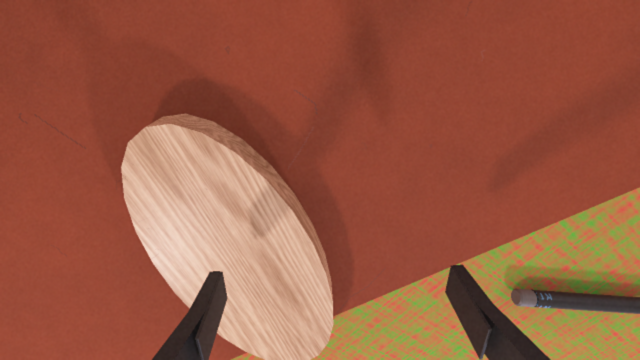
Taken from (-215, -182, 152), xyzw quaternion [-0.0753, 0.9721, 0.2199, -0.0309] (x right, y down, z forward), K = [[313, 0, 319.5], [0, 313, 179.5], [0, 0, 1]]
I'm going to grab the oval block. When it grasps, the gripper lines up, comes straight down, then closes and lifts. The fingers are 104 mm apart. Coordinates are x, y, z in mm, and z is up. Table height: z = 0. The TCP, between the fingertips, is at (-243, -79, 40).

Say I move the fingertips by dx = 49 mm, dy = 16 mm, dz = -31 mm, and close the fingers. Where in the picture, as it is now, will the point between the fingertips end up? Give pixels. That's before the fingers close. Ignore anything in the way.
(242, 255)

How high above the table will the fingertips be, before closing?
10 mm

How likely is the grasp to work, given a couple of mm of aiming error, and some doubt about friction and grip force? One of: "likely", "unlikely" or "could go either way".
likely

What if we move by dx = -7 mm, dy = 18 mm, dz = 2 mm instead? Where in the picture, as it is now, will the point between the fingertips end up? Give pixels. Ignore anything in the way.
(345, 314)

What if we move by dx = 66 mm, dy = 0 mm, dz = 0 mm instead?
(192, 266)

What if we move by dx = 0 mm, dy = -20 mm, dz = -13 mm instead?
(342, 231)

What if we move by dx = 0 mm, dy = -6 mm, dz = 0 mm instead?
(339, 272)

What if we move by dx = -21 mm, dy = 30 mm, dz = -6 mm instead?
(364, 321)

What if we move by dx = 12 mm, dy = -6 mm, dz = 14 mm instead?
(314, 292)
